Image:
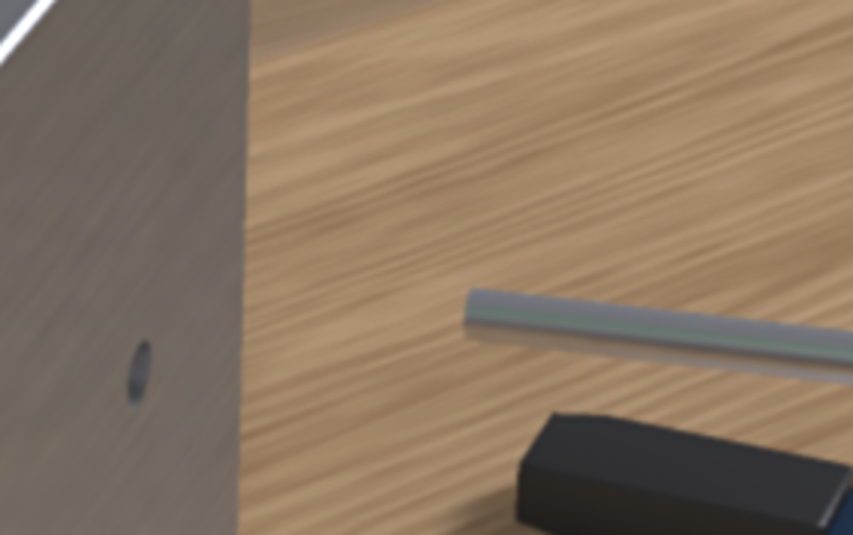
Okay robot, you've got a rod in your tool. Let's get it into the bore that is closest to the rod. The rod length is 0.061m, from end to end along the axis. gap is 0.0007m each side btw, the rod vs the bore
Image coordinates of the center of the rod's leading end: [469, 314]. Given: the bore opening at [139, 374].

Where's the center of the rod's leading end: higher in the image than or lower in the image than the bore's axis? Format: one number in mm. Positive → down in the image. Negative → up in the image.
-9.2
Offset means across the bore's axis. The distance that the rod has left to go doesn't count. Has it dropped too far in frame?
No
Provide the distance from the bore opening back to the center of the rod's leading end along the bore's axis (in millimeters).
26.1 mm
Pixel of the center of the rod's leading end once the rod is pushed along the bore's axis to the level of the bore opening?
[145, 254]
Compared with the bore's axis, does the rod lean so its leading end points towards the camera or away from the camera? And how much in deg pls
towards, 1 degree
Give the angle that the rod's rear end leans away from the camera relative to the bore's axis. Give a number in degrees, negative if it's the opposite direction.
1
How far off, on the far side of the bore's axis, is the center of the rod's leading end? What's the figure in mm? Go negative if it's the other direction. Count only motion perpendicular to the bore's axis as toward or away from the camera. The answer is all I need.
-4.2
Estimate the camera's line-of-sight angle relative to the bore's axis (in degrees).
73 degrees
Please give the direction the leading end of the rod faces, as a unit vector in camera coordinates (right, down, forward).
[-0.94, -0.11, 0.32]
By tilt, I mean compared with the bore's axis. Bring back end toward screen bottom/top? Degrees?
Toward screen bottom, 4°
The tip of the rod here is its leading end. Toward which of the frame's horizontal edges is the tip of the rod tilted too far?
Toward the bottom edge
